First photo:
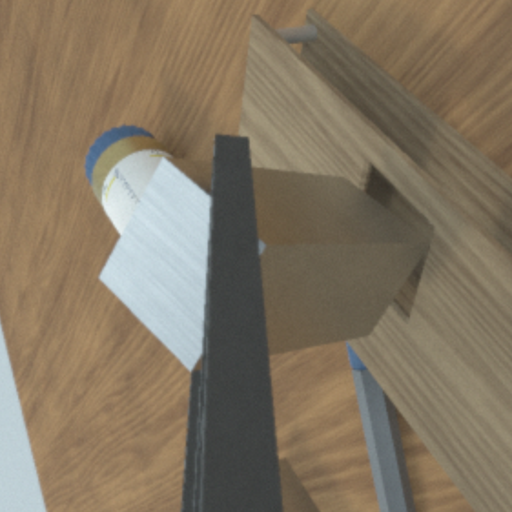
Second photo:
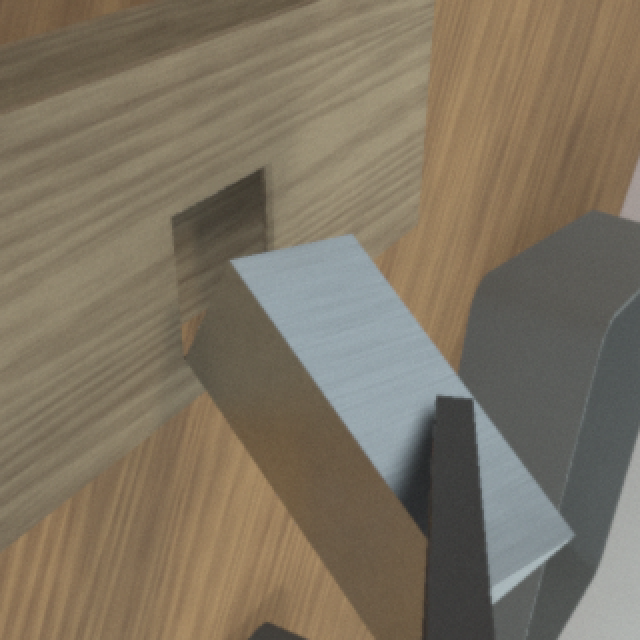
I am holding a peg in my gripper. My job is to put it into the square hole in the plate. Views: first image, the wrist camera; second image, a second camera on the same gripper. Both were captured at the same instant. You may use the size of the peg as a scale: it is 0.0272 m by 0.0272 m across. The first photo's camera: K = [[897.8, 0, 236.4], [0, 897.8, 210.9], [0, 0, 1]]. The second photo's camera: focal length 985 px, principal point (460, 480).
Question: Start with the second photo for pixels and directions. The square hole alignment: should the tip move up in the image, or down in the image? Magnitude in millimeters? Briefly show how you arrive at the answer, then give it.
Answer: Tip at (268, 296), square hole at (228, 264)
Gap along the axis ≈ 11.4 mm
Pushed straight in, it lands at (215, 279)
Its miss has a component of 18.4 px down in the image
Scale that way ≈ 5.37 px/mm
Offset = 18.4 / 5.37 = 3.4 mm
Final answer: Up, 3.4 mm

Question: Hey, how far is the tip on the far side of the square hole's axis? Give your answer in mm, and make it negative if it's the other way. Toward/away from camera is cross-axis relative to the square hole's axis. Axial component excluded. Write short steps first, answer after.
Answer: The second photo: tip at (268, 296), square hole at (228, 264)
The first photo: tip at (356, 255), square hole at (386, 240)
Let g be the gap along the axis, d the offset away from the second photo's camera, and s the offset downward in the second photo
s ≈ 3.4 mm
In the second photo it looks 8.2 mm out along the axis: 0.85 g + 0.53 d - 0.01 s = 8.2
In the first photo it looks 2.0 mm across the axis (down is positive): -0.98 d - 0.22 s = 2.0
Solving: g = 11.4 mm, d = -2.8 mm
Final answer: -2.8

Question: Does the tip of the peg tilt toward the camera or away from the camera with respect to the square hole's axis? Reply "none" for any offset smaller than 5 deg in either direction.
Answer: none

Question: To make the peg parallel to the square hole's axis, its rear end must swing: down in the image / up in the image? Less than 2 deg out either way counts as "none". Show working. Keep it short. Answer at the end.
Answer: Tip at (268, 296)
50 mm back along its center line: (423, 515)
If it were straight, that would be at (518, 380)
The difference has a component of 158.7 px down in the image
At about 5.79 px/mm, that's 158.7 / 5.79 = 27.4 mm
Its rear end leans asin(27.4 / 50) = 33° that way, so its tip points up in the image
Final answer: Up
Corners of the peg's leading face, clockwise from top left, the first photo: (344, 177), (431, 242), (369, 335), (289, 267)
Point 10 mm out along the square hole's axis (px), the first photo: (351, 248)
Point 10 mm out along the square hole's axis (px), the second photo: (274, 279)
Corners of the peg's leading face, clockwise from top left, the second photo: (229, 260), (352, 233), (299, 326), (184, 359)
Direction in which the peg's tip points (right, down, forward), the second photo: [-0.58, -0.80, 0.18]
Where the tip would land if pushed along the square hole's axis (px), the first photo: (396, 246)

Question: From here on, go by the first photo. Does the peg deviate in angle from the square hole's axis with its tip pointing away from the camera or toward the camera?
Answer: Away
